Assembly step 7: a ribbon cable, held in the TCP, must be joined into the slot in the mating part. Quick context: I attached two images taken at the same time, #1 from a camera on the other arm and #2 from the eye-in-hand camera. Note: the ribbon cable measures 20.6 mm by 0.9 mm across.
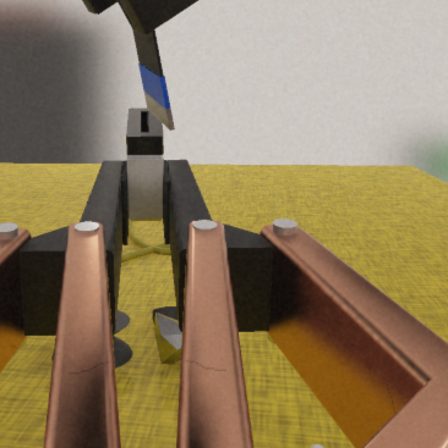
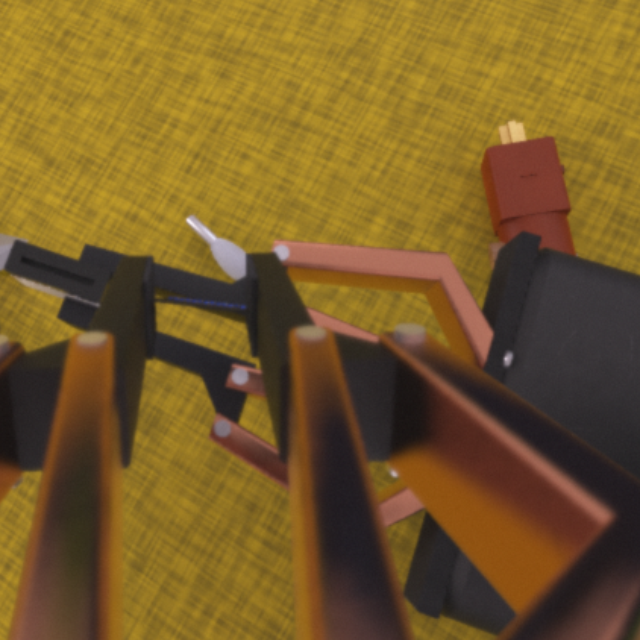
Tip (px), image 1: [160, 118]
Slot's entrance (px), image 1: [144, 121]
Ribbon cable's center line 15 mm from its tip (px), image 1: [145, 43]
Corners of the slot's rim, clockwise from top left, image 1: [141, 111], [147, 111], [148, 131], [141, 132]
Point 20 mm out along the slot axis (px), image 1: [143, 48]
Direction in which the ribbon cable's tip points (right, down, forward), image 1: [0.19, 0.94, 0.29]
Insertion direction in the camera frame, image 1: [0.00, 0.95, 0.31]
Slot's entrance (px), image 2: [57, 270]
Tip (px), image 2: [212, 304]
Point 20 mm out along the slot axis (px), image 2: [39, 254]
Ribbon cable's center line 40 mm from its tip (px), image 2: [196, 305]
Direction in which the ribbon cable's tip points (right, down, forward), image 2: [0.10, 0.02, 0.99]
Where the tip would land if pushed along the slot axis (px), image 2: [213, 311]
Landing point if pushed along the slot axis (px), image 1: [160, 179]
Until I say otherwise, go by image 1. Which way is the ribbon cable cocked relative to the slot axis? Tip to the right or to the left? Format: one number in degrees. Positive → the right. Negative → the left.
10.4
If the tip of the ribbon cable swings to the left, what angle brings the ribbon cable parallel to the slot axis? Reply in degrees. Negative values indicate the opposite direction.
10.4
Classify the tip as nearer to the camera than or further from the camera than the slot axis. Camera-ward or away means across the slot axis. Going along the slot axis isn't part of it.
Nearer
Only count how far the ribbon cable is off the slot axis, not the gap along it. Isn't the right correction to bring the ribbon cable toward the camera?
No
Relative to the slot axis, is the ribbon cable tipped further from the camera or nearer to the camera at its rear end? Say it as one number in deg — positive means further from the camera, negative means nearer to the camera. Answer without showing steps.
0.7
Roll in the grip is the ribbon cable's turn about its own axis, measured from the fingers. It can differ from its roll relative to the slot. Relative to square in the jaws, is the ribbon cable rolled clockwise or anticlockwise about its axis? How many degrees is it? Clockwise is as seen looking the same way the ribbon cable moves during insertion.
Clockwise, 8.7°
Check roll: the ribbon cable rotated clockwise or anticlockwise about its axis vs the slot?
Anticlockwise
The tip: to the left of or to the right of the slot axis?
Right
